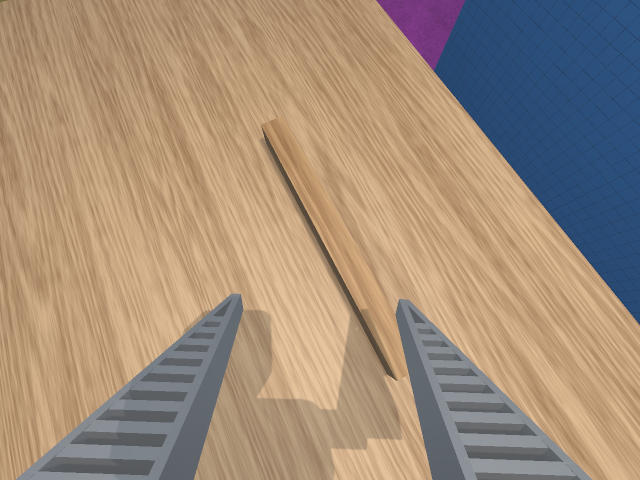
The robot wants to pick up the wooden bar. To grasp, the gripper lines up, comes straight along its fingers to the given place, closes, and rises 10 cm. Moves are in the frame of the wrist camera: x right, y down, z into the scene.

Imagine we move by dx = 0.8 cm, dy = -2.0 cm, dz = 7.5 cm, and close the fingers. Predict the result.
It's held firmly, and lifts cleanly.

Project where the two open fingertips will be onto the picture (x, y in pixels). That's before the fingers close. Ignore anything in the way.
(284, 248) and (379, 252)
